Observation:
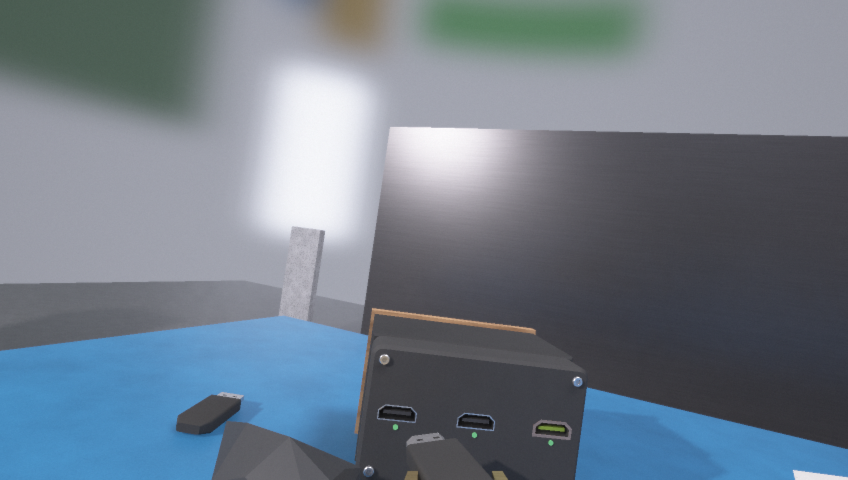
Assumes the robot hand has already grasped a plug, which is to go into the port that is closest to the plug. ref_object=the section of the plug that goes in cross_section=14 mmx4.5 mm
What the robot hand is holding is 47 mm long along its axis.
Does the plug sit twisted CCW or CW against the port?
It sits twisted 8° CCW.

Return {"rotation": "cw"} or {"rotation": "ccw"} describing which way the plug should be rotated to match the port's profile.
{"rotation": "cw"}

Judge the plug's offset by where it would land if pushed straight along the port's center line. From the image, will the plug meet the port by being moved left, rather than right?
Yes

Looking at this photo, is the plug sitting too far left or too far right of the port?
It's sitting too far right.

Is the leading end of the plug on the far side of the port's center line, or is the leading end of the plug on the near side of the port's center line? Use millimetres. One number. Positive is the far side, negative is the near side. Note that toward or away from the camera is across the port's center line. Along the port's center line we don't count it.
5

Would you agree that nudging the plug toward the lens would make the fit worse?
No

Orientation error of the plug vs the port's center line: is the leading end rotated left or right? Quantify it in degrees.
11 degrees left

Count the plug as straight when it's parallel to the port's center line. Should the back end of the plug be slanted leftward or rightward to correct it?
It should be slanted leftward.
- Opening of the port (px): (397, 413)
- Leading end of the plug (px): (424, 440)
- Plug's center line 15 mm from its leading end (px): (437, 458)
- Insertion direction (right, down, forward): [-0.10, 0.01, 1.00]
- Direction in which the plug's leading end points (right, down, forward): [-0.28, 0.03, 0.96]
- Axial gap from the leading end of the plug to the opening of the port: 16 mm
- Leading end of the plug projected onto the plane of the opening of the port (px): (420, 422)
